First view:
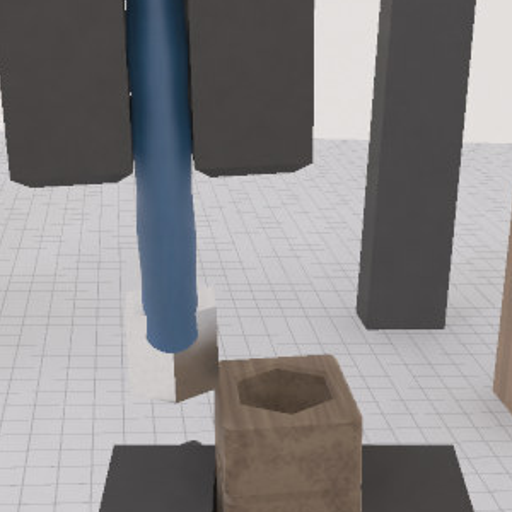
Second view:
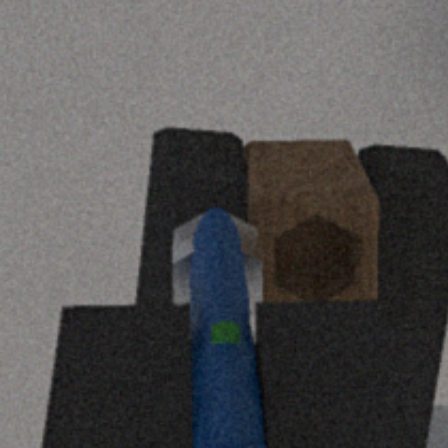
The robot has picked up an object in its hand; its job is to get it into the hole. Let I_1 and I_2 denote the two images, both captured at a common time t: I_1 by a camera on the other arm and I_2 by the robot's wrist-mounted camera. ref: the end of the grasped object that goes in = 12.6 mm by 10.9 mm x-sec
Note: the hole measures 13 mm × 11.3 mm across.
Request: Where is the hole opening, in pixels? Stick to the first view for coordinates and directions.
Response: x=283, y=387
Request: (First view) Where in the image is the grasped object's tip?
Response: x=174, y=381
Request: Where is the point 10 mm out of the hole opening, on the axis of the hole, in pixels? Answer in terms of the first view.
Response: x=283, y=311
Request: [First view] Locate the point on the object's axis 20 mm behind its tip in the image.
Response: x=166, y=227
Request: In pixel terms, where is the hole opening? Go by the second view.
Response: x=316, y=262
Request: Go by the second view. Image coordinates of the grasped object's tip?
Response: x=215, y=250
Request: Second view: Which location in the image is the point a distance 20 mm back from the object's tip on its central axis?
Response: x=220, y=321
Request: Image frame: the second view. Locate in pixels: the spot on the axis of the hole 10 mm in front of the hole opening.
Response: x=327, y=295
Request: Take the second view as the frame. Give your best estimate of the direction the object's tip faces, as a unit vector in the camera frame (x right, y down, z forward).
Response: [-0.02, -0.15, 0.99]
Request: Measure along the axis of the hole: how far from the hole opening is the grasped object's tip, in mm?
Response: 0.6 mm
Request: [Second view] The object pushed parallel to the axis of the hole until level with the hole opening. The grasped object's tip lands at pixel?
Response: x=215, y=248
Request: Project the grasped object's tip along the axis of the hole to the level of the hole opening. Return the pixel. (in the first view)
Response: x=174, y=385
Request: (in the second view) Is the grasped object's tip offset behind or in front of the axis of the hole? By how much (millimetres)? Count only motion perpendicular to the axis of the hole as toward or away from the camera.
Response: In front, 4.8 mm
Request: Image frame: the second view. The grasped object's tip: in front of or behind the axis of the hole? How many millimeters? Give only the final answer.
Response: In front, 4.8 mm
